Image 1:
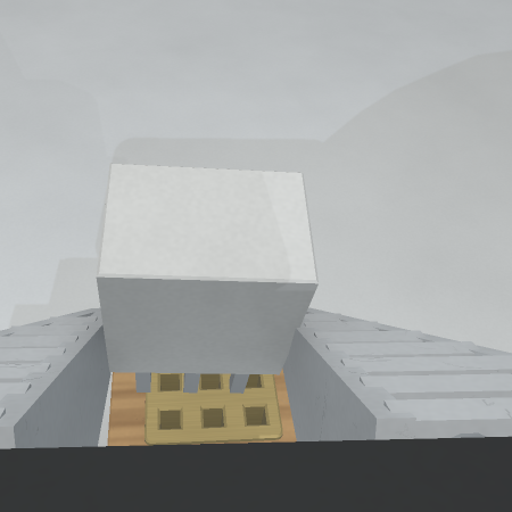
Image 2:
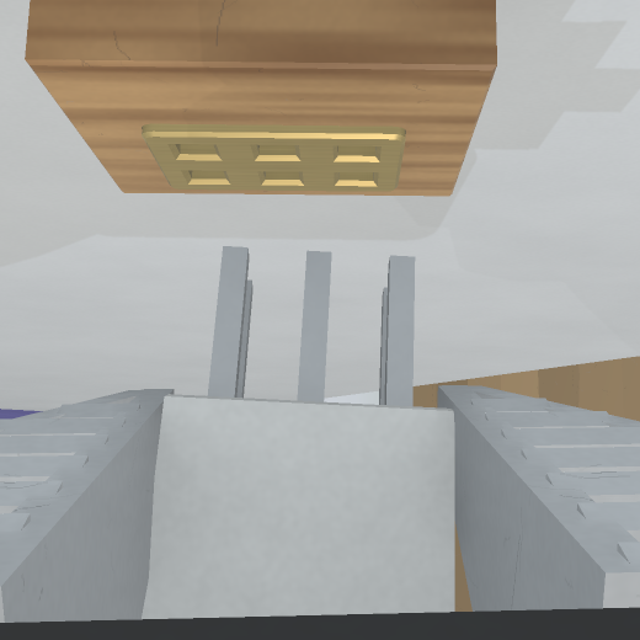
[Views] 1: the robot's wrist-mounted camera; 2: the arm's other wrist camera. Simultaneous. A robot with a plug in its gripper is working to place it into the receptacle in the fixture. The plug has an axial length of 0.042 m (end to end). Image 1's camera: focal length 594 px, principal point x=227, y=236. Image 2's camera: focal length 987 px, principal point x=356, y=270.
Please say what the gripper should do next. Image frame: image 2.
Tilt the plug's rear end 2° to the right and 11° further from the camera, pivoting on its leading end. Roll it 2° anticlockwise, as seen from its rear end. Move the plug 4.3 mm to the left. Then guide it straight in.
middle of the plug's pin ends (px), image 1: x=190, y=364
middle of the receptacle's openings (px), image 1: x=212, y=397
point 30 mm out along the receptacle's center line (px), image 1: x=219, y=292
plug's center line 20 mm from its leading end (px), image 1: x=197, y=309
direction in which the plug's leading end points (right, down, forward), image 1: [-0.10, 0.59, 0.80]
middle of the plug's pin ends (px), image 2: x=318, y=272
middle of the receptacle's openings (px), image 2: x=278, y=166
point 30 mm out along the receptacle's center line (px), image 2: x=271, y=462
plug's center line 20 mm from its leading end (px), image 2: x=306, y=471
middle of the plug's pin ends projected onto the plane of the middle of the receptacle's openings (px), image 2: x=320, y=166
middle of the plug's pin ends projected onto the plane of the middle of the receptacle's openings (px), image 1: x=189, y=399

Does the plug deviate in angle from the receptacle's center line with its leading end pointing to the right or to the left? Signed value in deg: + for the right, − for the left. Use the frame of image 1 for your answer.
-3
